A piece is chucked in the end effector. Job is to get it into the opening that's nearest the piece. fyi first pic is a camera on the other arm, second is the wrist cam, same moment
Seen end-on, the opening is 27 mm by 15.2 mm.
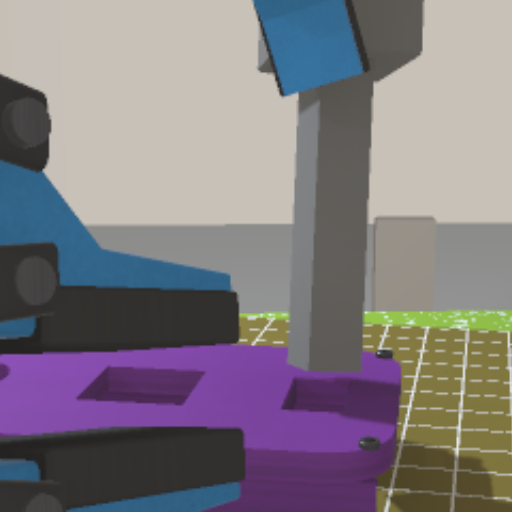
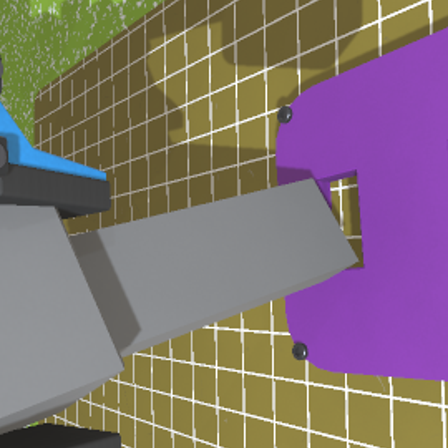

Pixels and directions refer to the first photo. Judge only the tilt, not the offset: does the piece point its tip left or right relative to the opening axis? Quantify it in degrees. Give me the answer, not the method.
Left, 1.6°
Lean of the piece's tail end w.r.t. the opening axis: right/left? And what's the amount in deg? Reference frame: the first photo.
Right, 1.6°
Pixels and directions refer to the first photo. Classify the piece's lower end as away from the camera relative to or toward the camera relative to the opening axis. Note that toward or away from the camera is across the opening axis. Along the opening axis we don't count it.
Away
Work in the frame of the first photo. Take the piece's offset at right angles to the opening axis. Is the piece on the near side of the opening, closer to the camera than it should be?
No
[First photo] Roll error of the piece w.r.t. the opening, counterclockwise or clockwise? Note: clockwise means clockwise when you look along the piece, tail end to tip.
Counterclockwise
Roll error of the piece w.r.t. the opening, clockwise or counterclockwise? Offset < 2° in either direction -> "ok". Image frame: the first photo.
Counterclockwise
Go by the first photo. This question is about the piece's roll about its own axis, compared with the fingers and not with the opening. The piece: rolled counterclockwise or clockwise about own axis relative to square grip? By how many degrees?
Counterclockwise, 19.6°
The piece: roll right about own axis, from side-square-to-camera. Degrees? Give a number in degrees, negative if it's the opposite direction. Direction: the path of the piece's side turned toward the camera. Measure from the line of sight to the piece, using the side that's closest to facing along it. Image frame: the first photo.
+14.3
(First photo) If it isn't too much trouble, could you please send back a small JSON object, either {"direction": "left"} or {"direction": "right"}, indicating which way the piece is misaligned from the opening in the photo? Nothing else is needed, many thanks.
{"direction": "right"}
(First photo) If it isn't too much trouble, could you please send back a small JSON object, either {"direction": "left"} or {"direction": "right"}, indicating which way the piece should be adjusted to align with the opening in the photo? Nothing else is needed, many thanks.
{"direction": "left"}
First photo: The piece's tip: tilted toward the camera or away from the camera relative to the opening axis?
Toward
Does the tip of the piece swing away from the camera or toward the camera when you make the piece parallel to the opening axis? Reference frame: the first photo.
Away
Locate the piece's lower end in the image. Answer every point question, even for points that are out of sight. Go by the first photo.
x=322, y=368
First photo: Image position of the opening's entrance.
x=317, y=393
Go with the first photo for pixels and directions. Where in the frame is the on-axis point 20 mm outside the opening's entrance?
x=318, y=322
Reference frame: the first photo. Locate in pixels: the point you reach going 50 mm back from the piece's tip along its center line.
x=330, y=183
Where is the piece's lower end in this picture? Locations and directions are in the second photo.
x=318, y=230
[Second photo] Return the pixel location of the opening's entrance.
x=336, y=221
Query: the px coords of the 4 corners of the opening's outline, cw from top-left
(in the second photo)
x=312, y=180, x=355, y=169, x=362, y=266, x=318, y=271
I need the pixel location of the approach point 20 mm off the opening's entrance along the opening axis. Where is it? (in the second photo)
x=285, y=219
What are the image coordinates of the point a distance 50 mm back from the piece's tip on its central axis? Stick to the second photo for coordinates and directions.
x=178, y=273
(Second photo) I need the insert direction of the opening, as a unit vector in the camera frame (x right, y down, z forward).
[0.85, 0.00, 0.52]
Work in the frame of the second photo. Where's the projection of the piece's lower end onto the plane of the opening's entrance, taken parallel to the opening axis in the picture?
x=334, y=231
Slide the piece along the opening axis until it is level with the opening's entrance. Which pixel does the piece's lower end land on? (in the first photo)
x=322, y=390
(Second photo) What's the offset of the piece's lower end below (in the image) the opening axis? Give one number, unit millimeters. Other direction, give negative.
+2.7
